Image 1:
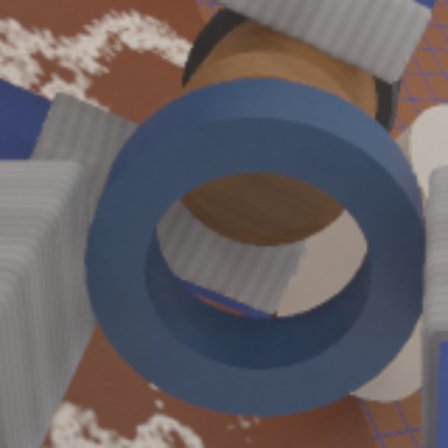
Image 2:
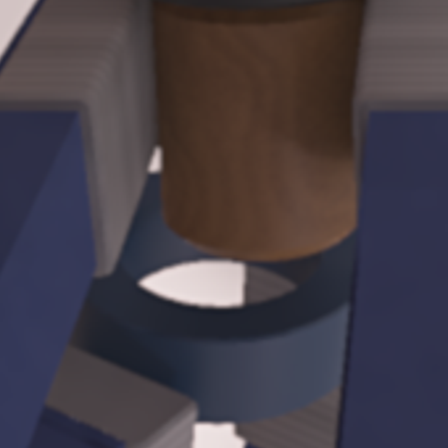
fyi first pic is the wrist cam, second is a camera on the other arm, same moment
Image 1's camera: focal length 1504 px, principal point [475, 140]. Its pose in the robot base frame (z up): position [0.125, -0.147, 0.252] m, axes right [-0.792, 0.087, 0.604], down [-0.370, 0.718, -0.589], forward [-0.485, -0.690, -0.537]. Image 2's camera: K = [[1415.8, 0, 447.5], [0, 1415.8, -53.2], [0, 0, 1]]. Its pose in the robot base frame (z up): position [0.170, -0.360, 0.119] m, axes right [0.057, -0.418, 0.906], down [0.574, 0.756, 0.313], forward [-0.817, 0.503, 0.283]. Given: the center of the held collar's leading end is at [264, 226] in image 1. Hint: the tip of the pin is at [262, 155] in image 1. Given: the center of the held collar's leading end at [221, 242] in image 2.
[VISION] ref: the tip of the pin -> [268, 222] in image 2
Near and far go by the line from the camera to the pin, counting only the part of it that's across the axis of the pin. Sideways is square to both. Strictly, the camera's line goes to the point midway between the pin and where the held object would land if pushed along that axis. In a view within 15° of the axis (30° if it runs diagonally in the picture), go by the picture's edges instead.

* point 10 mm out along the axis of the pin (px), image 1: [249, 183]
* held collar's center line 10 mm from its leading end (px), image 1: [258, 273]
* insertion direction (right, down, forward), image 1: [-0.01, -0.26, 0.97]
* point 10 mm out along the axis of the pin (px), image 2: [271, 310]
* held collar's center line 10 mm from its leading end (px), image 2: [216, 320]
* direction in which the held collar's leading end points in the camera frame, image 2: [0.11, -0.92, -0.36]
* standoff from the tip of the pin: 3.9 mm
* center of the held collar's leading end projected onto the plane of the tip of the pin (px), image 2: [220, 209]
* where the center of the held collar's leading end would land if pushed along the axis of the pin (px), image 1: [268, 214]
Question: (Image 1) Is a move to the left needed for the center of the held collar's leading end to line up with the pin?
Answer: yes
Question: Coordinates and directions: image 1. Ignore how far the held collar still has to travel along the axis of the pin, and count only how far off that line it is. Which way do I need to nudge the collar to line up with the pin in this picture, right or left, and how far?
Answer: Left, 3.0 mm
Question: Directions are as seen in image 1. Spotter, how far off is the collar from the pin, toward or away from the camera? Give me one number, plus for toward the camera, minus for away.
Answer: -5.8 mm
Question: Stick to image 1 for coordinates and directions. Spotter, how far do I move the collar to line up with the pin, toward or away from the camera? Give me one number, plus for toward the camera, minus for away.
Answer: +5.8 mm
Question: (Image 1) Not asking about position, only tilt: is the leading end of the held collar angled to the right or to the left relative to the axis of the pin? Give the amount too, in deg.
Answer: left, 7°
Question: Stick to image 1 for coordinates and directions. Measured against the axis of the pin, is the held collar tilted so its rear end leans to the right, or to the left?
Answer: right
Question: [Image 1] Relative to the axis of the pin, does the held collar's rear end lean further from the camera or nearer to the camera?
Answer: further
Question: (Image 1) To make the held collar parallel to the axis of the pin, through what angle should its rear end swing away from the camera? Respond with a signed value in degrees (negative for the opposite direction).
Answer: -7
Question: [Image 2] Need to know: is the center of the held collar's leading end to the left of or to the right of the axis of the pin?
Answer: left
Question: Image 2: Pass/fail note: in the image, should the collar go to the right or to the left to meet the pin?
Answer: To the right
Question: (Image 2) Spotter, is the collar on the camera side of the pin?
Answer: No
